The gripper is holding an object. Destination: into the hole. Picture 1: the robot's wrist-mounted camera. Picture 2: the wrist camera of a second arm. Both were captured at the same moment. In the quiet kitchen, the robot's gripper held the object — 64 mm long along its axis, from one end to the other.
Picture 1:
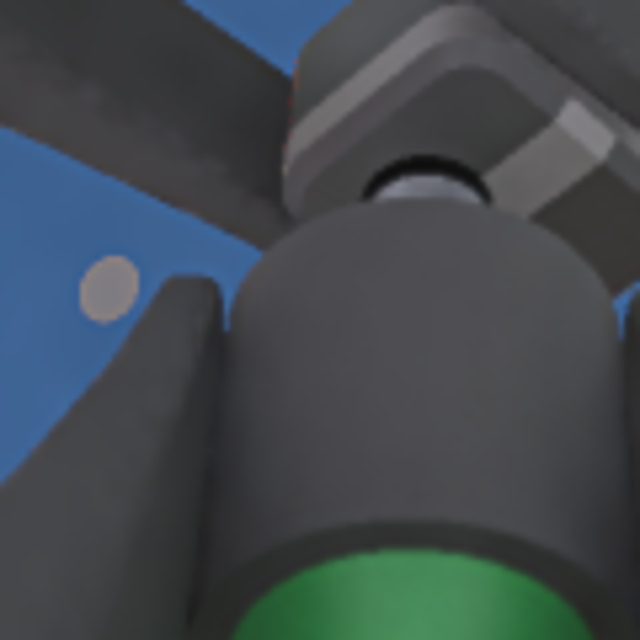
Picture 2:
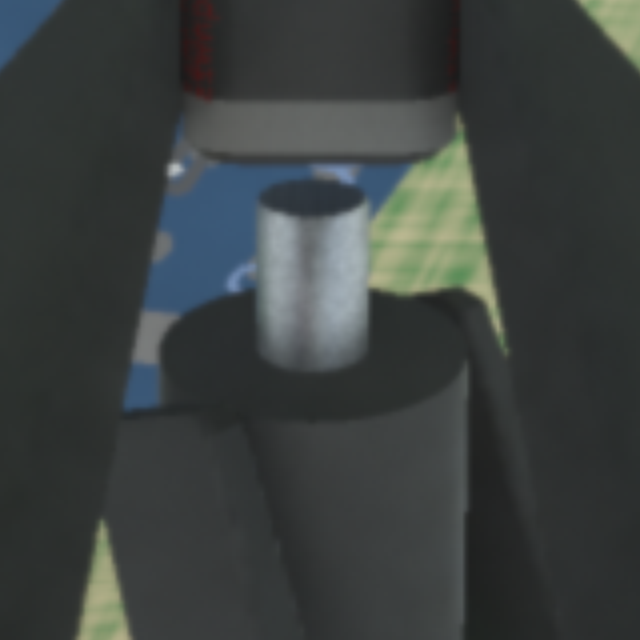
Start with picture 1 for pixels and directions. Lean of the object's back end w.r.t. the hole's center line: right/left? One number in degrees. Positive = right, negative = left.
0
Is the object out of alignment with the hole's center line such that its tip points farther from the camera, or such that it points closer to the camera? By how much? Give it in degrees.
0°
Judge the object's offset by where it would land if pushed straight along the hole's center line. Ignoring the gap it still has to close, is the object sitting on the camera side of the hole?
Yes
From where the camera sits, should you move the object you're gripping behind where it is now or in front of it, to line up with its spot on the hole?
Behind
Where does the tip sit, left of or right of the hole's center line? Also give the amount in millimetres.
0.0 mm
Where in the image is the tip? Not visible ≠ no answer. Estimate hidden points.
[427, 226]
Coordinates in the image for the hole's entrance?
[427, 208]
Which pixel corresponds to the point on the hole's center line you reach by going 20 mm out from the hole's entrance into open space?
[421, 399]
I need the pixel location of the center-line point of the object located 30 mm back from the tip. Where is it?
[417, 543]
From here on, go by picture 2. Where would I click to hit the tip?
[312, 197]
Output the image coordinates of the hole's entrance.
[292, 133]
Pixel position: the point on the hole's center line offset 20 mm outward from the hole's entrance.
[292, 358]
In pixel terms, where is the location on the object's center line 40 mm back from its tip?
[313, 632]
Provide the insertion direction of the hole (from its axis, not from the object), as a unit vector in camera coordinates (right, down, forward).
[0.00, -0.98, -0.19]
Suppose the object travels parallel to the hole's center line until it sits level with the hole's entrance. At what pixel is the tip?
[312, 139]
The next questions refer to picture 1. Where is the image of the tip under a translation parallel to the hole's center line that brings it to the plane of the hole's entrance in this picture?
[428, 182]
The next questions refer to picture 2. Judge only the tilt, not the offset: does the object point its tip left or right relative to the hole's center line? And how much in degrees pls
0°
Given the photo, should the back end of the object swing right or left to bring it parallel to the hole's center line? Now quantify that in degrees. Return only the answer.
0°
